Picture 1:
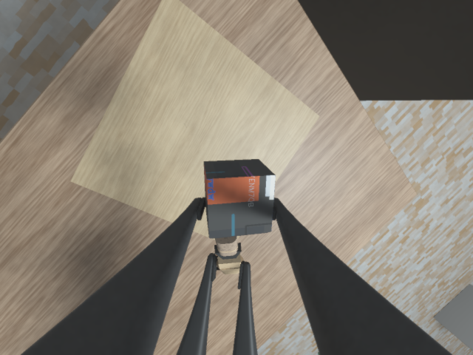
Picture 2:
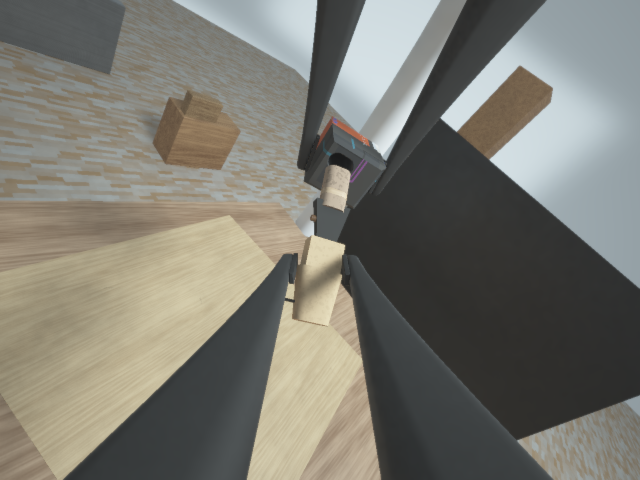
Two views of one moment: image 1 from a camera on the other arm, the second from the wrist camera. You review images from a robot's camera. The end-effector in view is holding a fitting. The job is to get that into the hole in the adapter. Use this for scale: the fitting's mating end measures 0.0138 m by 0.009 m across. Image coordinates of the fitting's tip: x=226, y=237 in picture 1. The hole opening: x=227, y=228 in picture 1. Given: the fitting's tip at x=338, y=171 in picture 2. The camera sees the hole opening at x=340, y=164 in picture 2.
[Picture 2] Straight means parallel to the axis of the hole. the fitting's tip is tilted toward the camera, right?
yes
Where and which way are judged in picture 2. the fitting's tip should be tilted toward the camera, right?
no
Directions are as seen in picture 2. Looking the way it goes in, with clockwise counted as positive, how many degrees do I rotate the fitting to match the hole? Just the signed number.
+6
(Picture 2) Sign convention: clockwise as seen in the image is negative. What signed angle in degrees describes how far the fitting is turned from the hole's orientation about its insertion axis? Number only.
6
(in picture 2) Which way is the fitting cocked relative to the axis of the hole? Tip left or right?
Right
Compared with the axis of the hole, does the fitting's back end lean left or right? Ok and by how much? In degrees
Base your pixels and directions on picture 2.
Left, 13 degrees
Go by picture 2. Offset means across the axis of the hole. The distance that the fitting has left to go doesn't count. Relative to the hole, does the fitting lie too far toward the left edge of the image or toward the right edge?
It lies too far toward the left edge.
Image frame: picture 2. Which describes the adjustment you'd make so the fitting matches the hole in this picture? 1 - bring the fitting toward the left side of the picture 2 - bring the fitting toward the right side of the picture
2
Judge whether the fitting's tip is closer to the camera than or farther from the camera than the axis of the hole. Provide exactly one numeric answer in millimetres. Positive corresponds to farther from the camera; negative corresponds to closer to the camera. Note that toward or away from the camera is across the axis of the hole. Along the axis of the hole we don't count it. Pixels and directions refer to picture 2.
+0.8
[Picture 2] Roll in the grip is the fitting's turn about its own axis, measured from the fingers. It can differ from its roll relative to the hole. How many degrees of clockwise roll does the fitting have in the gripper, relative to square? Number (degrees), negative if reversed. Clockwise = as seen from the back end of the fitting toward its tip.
+21
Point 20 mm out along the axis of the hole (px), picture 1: x=227, y=255
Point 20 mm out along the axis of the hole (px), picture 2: x=342, y=180
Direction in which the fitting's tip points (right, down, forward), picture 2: [0.18, -0.93, 0.34]
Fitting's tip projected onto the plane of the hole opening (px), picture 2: x=337, y=165
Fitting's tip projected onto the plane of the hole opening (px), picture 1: x=225, y=226
